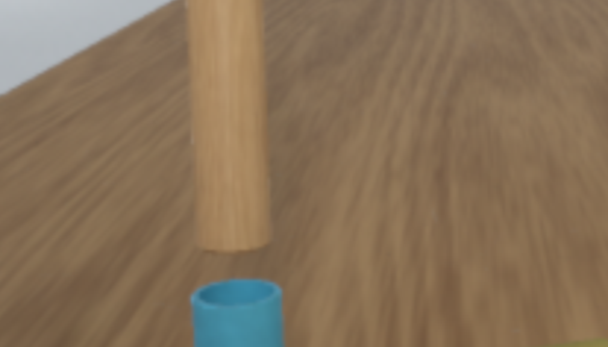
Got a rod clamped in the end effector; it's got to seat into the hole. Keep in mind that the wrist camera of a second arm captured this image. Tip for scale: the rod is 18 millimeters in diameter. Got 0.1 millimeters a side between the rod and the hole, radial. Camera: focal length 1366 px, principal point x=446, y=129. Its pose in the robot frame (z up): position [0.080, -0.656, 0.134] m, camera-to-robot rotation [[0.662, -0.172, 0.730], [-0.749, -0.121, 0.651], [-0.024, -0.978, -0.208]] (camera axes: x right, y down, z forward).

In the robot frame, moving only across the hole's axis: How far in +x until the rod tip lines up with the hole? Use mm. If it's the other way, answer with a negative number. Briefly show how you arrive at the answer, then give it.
Move right ≈ -0.1 mm, along [0.78, -0.63, 0.00]
Move away from the camera ≈ 0.0 mm, along [0.63, 0.78, 0.00]
x: -0.1 × 0.78 + 0.0 × 0.63 = -0.1 mm
Answer: -0.1

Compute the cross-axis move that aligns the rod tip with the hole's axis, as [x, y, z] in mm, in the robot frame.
[0.0, 0.1, 0.0]

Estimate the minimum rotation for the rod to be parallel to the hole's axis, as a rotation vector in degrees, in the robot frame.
[1, -2, 0]

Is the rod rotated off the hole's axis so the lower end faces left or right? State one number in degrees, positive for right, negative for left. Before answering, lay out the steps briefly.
Lower end at x=234, y=246
50 mm back along its center line: x=226, y=39
If it were straight, that would be at x=222, y=40
The difference has a component of 4.1 px right
At about 4.33 px/mm, that's 4.1 / 4.33 = 0.9 mm
Its rear end leans asin(0.9 / 50) = 1° that way, so its lower end points left
Answer: -1

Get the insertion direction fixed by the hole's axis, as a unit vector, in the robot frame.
[0.00, 0.00, -1.00]
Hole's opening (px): x=236, y=292
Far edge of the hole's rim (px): x=235, y=281
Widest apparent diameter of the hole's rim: 76 px
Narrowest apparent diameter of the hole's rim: 24 px
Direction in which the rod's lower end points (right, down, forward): [0.01, 0.99, 0.16]
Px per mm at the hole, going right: 4.2
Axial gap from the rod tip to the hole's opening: 11.5 mm
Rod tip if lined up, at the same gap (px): x=233, y=246
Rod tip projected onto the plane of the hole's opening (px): x=236, y=292
